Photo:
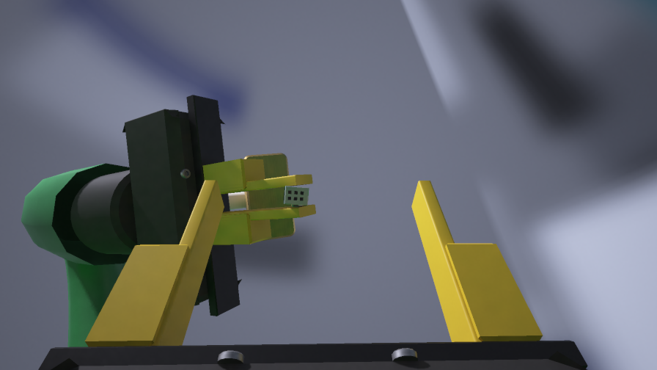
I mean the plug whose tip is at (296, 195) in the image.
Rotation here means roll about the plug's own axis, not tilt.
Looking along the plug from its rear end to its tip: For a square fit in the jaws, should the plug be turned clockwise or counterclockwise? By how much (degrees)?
10.3 degrees clockwise
